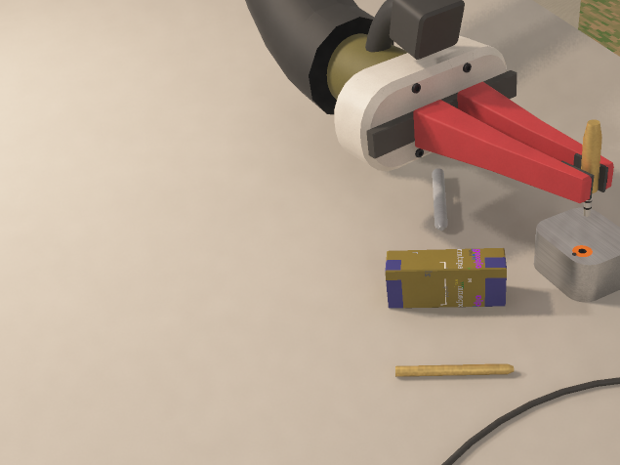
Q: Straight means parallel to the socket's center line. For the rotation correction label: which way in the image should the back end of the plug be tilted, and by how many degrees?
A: Right, 2°

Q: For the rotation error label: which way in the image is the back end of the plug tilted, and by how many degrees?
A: Left, 2°
